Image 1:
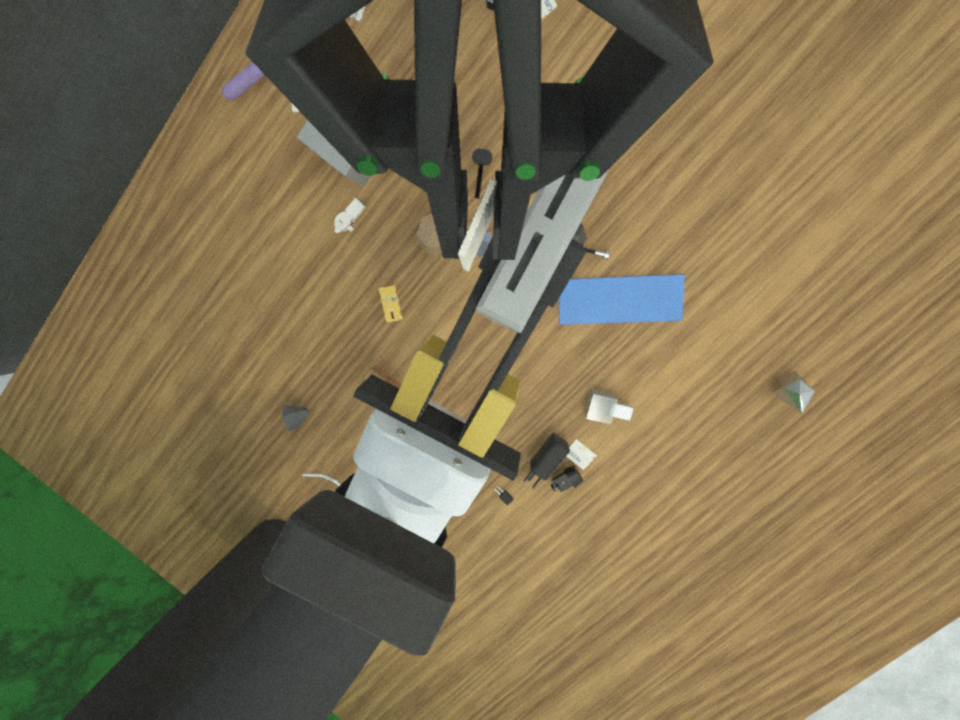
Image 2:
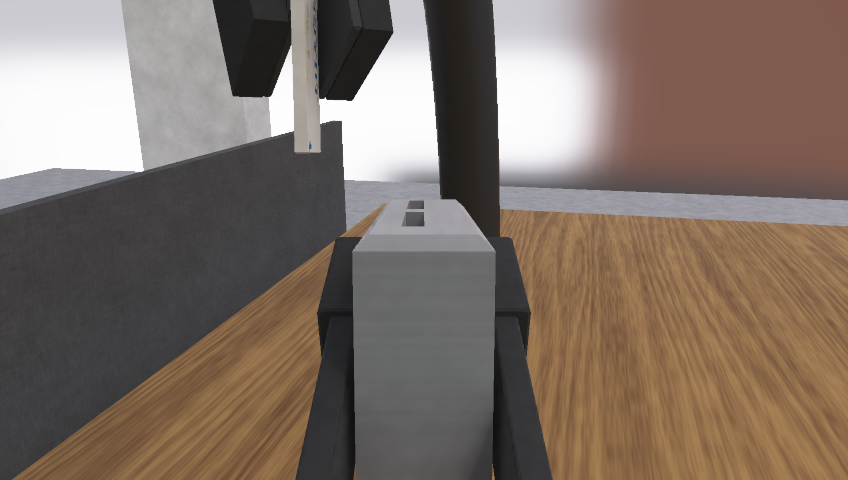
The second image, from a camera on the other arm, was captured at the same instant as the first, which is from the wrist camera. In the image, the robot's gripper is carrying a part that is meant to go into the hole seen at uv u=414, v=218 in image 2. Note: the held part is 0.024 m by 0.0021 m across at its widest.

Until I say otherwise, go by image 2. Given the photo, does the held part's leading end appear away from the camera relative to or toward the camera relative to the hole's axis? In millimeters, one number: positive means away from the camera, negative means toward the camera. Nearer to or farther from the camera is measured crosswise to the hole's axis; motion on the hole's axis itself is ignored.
-2
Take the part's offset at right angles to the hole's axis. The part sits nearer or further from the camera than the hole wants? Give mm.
Nearer, 2 mm.
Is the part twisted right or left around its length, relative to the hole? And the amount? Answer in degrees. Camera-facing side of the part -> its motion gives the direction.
4 degrees right
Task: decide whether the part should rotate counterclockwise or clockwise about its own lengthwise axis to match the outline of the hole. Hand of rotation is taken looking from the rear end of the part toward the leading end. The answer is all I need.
Clockwise
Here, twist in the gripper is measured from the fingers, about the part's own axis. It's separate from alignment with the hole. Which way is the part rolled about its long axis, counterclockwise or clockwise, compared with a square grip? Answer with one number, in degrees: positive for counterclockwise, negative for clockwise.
-22
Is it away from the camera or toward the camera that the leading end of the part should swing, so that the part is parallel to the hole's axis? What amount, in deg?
0 degrees
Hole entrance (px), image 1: (524, 261)
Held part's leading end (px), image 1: (479, 240)
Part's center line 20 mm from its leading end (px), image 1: (478, 227)
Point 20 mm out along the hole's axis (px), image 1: (529, 252)
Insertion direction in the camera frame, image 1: [0.01, -0.07, 1.00]
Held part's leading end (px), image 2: (309, 153)
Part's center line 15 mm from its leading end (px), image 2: (307, 67)
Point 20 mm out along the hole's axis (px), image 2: (413, 110)
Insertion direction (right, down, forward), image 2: [0.00, 0.99, 0.14]
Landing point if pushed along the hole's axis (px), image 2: (310, 220)
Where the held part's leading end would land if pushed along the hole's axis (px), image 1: (479, 247)
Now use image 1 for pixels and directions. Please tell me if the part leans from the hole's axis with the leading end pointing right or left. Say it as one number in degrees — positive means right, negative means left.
0
